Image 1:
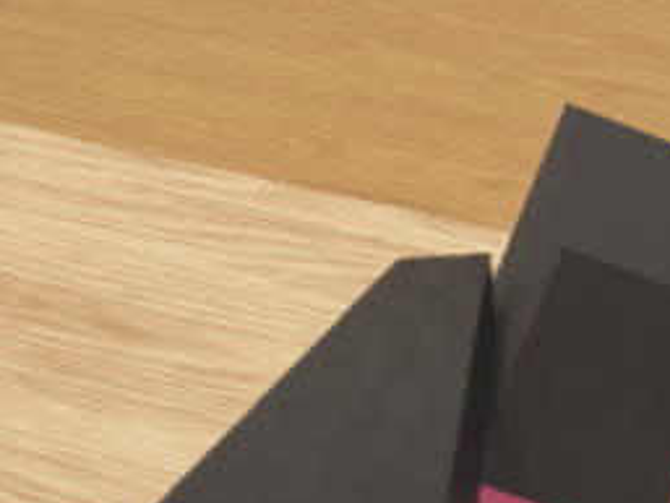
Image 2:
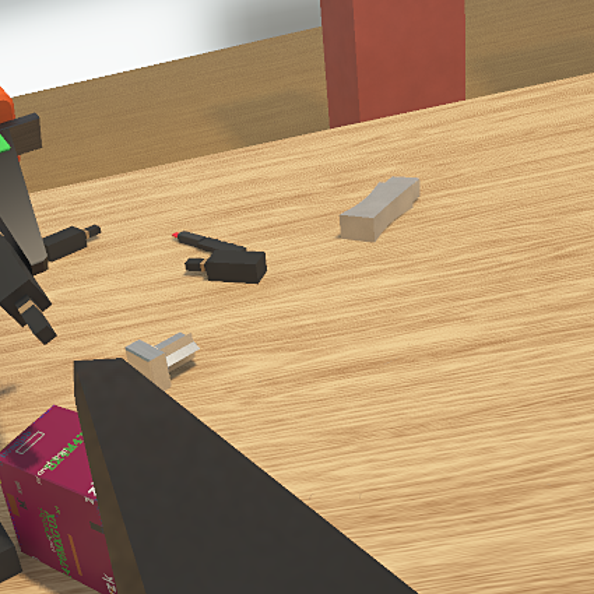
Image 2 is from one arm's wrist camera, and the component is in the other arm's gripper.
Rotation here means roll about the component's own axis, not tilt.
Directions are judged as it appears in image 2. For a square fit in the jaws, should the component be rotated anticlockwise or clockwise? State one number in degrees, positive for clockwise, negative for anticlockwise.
25
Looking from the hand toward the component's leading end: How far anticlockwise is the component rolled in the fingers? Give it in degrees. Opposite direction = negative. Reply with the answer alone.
-25
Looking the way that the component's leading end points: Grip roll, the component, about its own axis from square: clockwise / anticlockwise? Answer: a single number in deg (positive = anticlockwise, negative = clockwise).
-25
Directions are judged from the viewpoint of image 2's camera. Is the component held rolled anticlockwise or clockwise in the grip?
Anticlockwise
